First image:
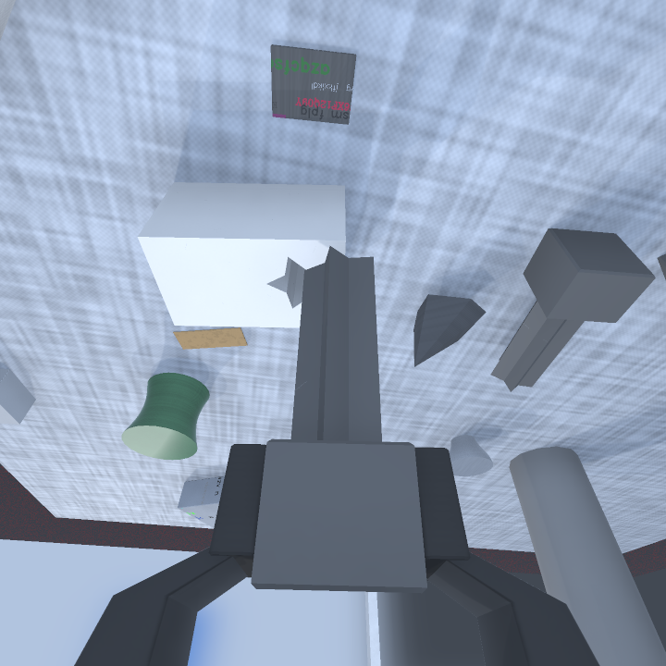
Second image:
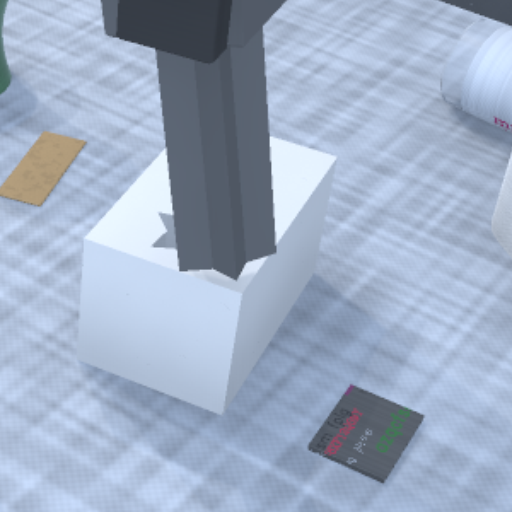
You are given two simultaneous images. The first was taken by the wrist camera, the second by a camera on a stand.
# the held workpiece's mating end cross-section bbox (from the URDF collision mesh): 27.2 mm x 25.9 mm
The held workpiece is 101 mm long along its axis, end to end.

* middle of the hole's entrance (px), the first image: (301, 284)
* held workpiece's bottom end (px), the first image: (341, 271)
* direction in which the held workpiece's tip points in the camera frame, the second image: [0.13, 0.83, 0.54]
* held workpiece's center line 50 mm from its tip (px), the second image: (210, 89)
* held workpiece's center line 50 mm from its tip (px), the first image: (339, 391)
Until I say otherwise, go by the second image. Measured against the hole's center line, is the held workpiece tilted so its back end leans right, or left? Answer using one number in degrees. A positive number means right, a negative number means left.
-11
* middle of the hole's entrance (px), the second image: (195, 234)
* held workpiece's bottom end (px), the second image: (224, 254)
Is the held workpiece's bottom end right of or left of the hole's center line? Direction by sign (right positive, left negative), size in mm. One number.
9
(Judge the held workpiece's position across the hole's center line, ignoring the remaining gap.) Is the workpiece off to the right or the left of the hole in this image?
The right
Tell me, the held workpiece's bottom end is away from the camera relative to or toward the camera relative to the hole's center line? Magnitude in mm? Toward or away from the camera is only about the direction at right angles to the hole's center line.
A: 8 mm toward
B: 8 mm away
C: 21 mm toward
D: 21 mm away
C
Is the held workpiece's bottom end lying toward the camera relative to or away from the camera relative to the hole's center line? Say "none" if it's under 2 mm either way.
toward
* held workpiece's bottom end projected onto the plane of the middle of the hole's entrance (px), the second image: (220, 282)
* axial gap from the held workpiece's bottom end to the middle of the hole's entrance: 10 mm
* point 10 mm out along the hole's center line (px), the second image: (198, 206)
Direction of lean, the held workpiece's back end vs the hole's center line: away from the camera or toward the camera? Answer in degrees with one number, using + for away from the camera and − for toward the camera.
4
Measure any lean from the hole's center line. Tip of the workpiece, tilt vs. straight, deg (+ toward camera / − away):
4°
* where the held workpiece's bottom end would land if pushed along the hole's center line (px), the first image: (341, 256)
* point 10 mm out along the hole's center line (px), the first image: (299, 299)
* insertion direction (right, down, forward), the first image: [0.01, -0.73, 0.69]
